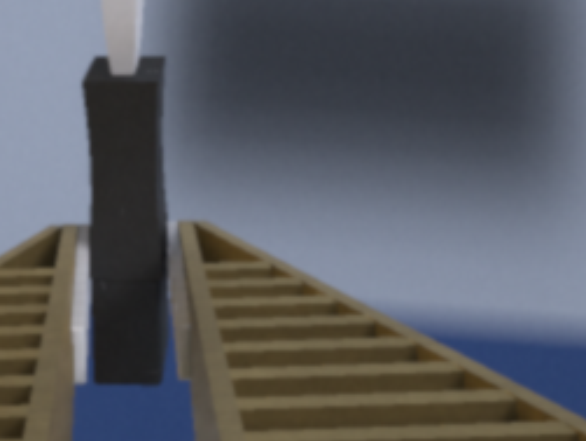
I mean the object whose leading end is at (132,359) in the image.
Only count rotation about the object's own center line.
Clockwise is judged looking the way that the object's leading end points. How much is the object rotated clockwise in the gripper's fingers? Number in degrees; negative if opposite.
6
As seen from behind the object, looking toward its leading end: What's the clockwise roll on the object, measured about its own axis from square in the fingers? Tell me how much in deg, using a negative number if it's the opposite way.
6
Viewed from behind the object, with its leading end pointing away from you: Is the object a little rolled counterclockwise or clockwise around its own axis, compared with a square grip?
clockwise
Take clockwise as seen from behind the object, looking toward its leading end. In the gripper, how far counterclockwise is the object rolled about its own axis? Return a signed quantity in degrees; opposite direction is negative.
-6
